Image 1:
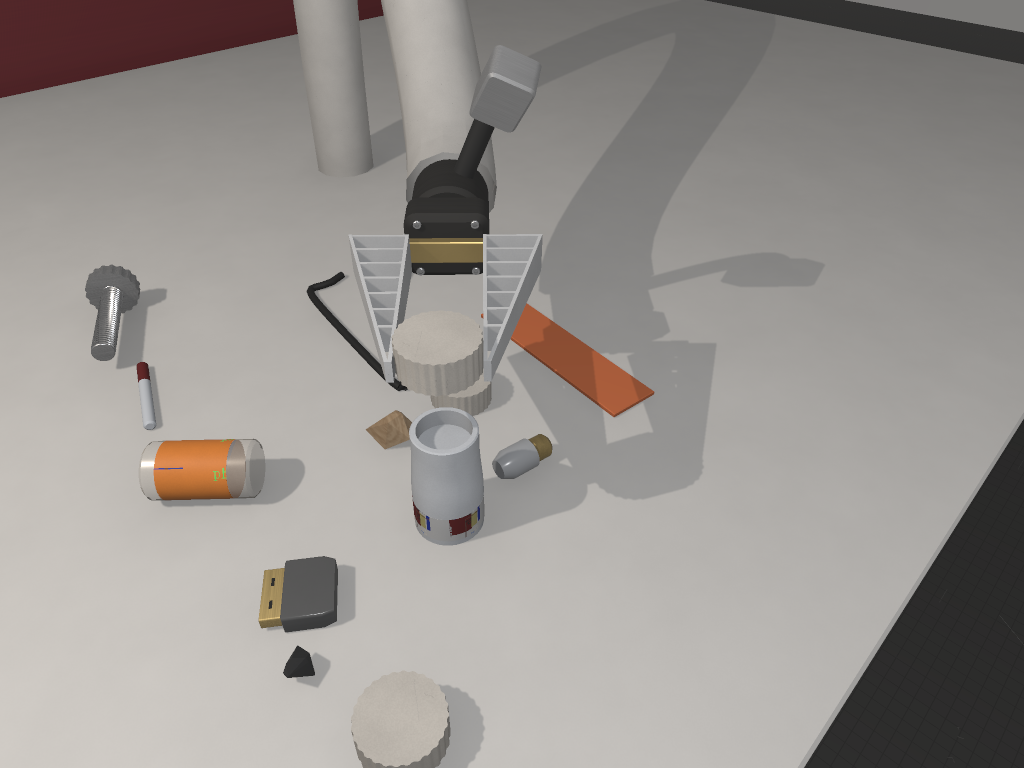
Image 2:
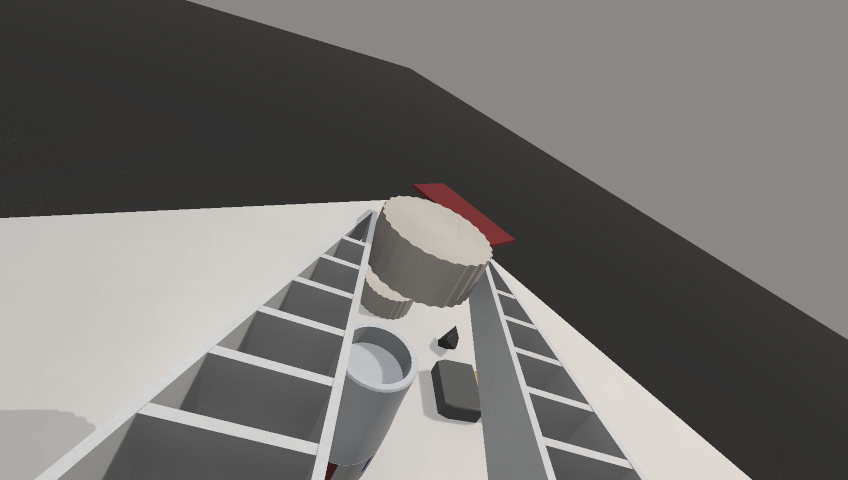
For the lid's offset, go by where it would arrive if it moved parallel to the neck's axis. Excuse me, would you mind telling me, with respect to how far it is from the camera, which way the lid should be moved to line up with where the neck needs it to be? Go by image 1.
Farther from the camera
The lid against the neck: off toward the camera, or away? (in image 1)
toward the camera
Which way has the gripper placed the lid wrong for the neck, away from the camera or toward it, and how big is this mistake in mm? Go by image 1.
Toward the camera, 3.3 mm.
